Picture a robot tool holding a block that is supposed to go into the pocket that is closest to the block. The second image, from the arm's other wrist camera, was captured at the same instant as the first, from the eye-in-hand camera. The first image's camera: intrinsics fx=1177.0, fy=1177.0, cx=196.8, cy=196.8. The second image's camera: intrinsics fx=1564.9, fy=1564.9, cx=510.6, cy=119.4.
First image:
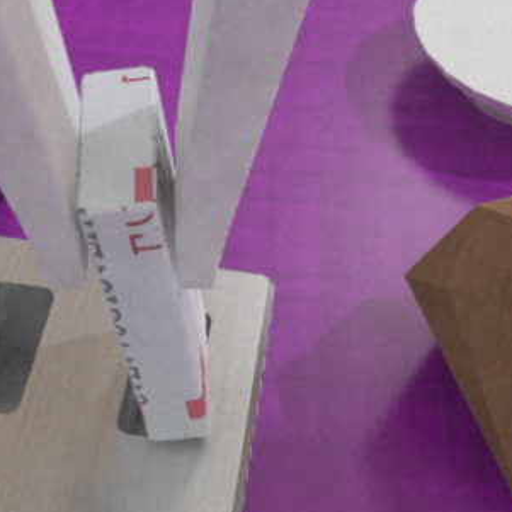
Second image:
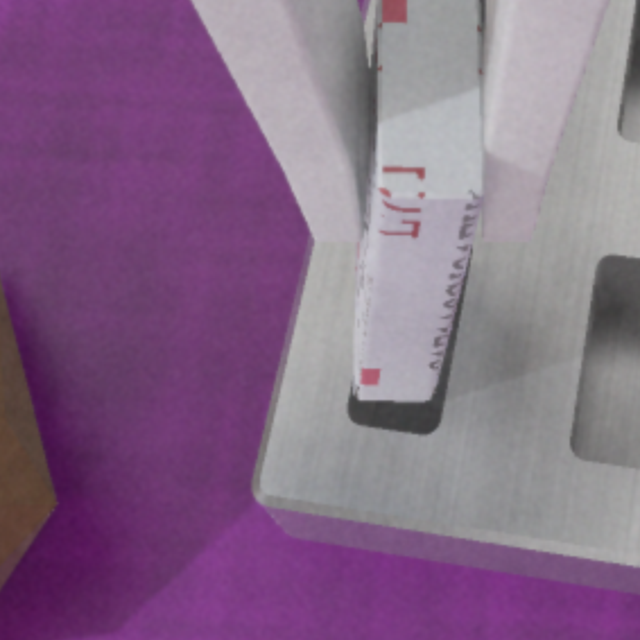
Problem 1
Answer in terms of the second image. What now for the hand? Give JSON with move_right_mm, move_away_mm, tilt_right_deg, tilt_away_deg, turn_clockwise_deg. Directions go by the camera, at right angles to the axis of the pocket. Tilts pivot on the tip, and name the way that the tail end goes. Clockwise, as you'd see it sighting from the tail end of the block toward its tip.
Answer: {"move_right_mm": 1.6, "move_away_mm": -3.0, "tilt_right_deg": -10, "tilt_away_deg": -1, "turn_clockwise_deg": 11}
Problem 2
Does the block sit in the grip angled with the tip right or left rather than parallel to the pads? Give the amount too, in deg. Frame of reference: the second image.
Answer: 7 deg left
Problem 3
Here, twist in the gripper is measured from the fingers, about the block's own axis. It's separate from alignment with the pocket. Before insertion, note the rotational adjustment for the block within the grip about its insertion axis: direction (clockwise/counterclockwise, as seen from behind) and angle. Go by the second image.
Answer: Clockwise, 2°
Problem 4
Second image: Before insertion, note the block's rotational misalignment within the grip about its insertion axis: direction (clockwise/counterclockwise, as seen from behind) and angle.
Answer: Counterclockwise, 2°
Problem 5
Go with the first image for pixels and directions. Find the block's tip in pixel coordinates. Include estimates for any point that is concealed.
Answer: (178, 372)
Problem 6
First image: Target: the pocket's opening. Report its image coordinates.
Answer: (166, 369)
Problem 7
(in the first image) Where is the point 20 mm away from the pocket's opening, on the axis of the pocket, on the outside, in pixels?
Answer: (167, 306)
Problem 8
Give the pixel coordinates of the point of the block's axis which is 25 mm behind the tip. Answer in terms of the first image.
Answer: (159, 298)
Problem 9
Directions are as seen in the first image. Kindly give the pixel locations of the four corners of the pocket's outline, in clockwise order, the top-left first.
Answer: (146, 302), (213, 312), (187, 443), (113, 432)
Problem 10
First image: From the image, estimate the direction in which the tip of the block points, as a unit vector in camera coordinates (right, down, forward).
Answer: [0.13, 0.64, 0.76]
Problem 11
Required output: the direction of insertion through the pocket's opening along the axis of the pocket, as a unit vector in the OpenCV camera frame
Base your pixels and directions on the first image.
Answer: [-0.03, 0.70, 0.72]
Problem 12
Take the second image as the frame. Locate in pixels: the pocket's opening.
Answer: (411, 326)
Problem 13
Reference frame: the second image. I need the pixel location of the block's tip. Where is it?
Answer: (394, 306)
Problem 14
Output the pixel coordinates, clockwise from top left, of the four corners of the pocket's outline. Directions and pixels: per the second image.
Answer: (385, 221), (475, 234), (438, 437), (343, 423)
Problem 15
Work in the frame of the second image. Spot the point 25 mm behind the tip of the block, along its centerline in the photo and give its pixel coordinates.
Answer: (405, 237)
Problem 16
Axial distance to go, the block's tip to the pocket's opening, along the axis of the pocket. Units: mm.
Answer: 2.4 mm
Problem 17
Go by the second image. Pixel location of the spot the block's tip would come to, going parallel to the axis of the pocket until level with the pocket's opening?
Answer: (395, 311)
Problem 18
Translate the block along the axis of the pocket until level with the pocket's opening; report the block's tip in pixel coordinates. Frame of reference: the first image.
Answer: (178, 379)
